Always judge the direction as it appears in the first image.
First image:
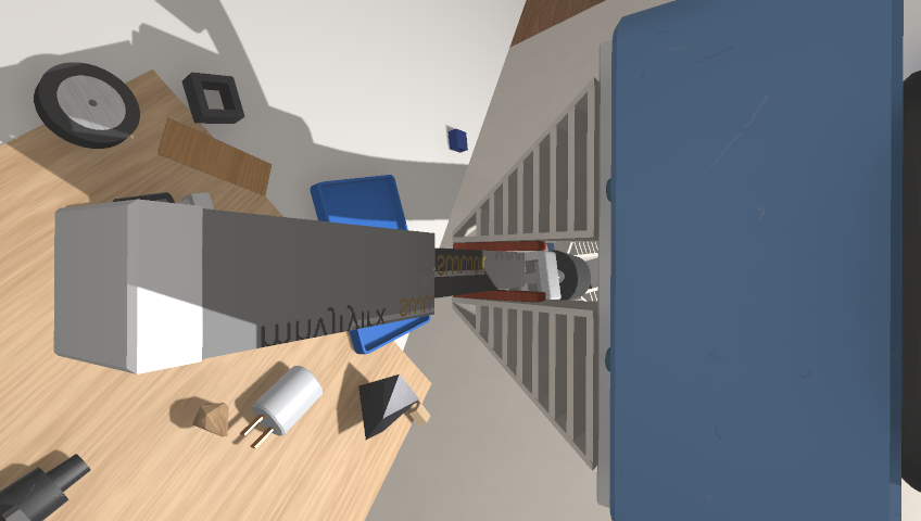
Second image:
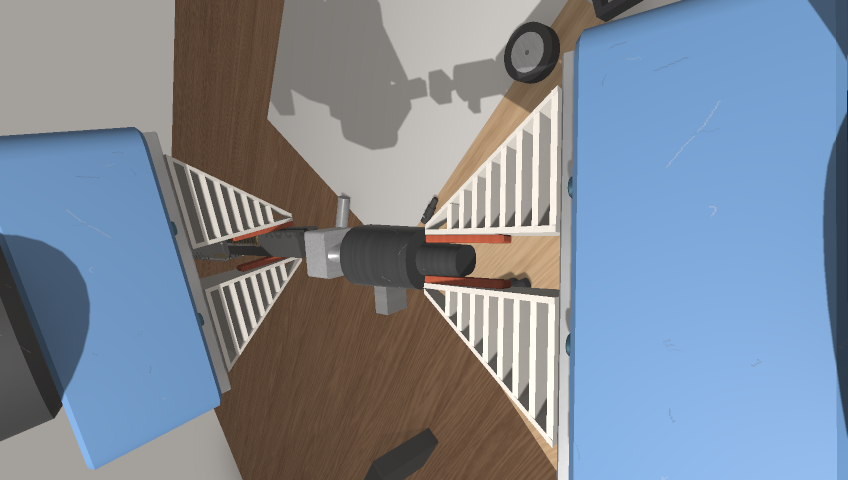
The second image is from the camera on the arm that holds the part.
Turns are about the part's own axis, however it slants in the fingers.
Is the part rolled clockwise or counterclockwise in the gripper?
Clockwise
